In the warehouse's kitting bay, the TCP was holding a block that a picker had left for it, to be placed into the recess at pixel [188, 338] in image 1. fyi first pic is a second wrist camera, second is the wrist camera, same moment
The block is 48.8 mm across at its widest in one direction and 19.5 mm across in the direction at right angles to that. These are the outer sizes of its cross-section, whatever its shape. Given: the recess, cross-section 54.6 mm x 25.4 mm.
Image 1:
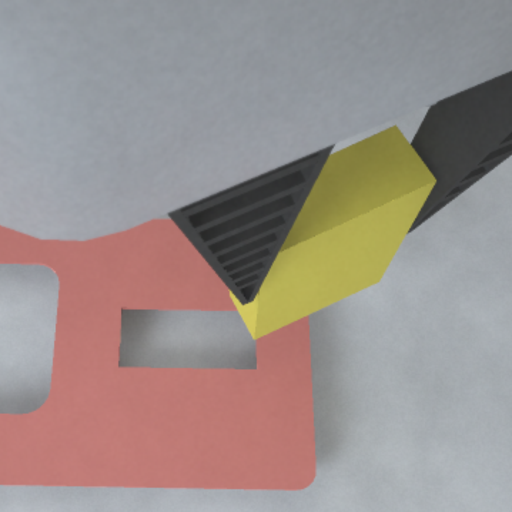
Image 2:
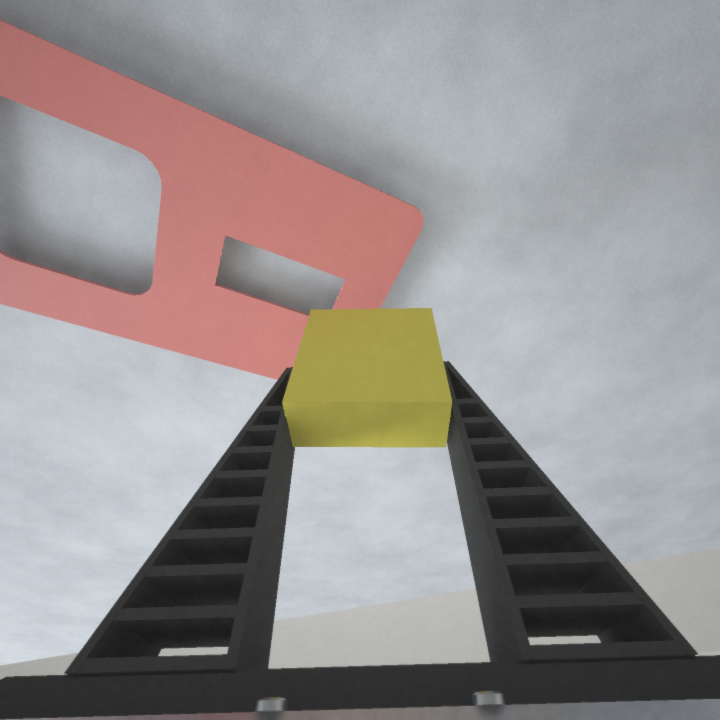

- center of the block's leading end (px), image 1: (303,288)
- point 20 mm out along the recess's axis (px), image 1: (188,317)
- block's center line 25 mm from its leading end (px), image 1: (314,250)
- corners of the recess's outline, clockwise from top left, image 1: (121,307), (255,309), (257,369), (118,367)
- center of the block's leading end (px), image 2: (371,329)
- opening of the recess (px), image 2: (280,282)
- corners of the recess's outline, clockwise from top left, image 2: (225,235), (345,279), (327,322), (214,285)
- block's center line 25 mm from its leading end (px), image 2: (369,365)
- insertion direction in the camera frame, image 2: [-0.04, -0.62, 0.78]
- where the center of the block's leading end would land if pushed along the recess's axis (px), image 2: (368,295)
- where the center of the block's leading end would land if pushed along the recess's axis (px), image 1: (288,319)
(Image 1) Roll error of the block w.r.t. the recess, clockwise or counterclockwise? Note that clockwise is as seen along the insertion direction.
counterclockwise
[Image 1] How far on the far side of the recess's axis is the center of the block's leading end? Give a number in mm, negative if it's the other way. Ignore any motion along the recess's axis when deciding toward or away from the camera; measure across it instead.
19
